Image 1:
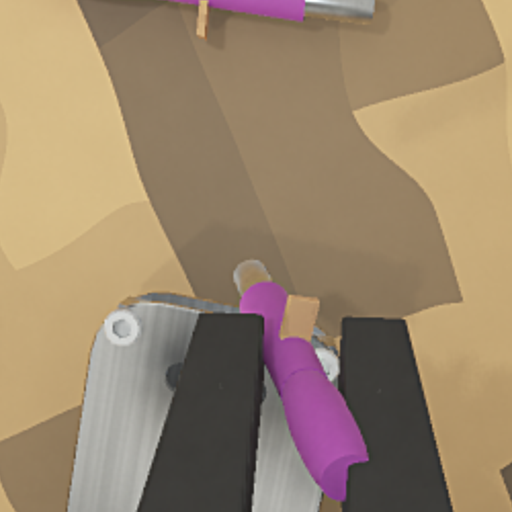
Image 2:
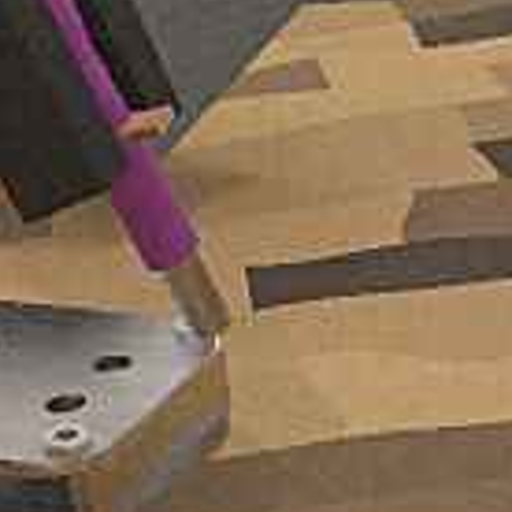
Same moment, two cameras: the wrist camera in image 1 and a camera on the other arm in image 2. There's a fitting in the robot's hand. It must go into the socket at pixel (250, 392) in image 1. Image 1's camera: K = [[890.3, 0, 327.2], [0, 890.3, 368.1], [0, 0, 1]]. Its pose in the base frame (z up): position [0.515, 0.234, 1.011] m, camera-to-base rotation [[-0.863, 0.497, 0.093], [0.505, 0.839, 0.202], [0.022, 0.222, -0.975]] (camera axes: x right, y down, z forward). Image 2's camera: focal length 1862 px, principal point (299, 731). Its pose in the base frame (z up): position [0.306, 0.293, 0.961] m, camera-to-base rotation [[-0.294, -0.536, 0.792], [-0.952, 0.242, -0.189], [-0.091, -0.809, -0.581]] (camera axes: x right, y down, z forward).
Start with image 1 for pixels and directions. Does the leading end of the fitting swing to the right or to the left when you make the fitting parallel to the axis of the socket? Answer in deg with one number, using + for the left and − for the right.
-14
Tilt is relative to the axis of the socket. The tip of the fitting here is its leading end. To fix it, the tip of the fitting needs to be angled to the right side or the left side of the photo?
It needs to be angled to the right side.
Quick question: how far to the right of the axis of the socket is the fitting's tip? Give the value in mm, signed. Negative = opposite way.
1.1
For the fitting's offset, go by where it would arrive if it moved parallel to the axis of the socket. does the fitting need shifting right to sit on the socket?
no
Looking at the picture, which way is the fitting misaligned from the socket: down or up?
Up
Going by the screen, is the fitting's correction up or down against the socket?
The correction is down on the screen.
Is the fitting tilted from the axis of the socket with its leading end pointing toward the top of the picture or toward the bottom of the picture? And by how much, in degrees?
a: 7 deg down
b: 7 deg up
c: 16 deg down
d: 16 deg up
d
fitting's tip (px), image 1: (250, 274)
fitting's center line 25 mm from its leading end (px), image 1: (282, 341)
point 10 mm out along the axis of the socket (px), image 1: (247, 406)
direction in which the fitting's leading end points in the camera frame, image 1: [-0.25, -0.47, 0.85]
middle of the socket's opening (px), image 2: (65, 403)
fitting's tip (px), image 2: (213, 326)
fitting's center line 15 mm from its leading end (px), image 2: (162, 233)
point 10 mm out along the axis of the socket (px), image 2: (53, 336)
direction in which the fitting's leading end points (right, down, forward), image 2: [0.40, 0.64, 0.66]
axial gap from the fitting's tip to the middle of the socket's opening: 12.2 mm
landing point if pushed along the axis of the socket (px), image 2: (223, 410)
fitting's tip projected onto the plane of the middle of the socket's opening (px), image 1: (254, 266)
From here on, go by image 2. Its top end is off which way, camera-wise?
Toward the camera.
